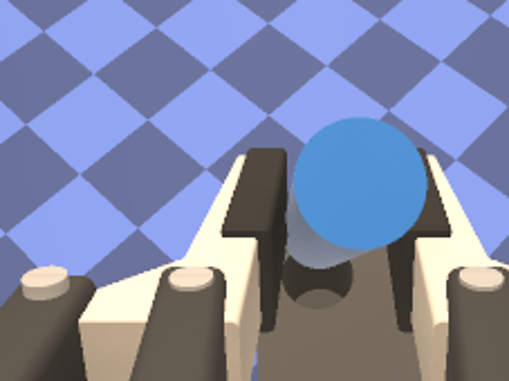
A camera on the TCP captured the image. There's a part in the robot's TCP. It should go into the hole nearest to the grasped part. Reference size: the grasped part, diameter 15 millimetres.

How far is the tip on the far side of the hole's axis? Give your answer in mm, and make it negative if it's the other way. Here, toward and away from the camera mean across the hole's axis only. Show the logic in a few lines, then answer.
Tip at (319, 231), hole at (317, 275)
Gap along the axis ≈ 18.8 mm
Pushed straight in, it lands at (321, 268)
Its miss has a component of 6.6 px farther from the camera
Scale that way ≈ 4.1 px/mm
Offset = 6.6 / 4.1 = 1.6 mm
Answer: 1.6
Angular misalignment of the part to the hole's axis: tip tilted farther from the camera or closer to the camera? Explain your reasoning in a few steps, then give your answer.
Tip at (319, 231)
50 mm back along its center line: (343, 203)
If it were straight, that would be at (312, 81)
The difference has a component of 109.0 px closer to the camera
At about 5.94 px/mm, that's 109.0 / 5.94 = 18.4 mm
Its top leans asin(18.4 / 50) = 22° that way, so its tip points farther from the camera
Answer: farther
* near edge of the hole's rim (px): (319, 309)
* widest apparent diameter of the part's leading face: 73 px
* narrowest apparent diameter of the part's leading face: 72 px
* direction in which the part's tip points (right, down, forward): [-0.09, 0.13, 0.99]
